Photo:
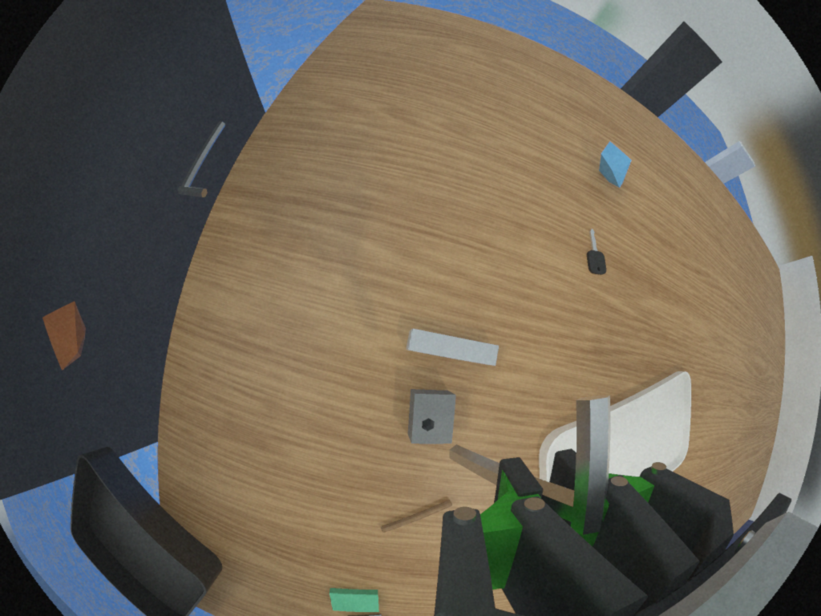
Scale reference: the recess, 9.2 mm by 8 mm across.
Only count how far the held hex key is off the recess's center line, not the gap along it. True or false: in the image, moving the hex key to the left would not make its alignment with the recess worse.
True

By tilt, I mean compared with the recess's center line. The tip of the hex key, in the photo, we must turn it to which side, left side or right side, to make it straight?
right

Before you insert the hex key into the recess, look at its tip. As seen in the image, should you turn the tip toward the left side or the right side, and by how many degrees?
The right side, 8 degrees

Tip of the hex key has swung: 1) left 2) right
1

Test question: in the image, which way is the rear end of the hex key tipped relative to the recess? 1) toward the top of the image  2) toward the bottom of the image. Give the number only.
1

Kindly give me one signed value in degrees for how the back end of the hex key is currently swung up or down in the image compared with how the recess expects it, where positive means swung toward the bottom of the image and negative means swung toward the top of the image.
-7°

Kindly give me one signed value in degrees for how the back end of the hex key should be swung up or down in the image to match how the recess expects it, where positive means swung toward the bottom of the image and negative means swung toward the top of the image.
+7°
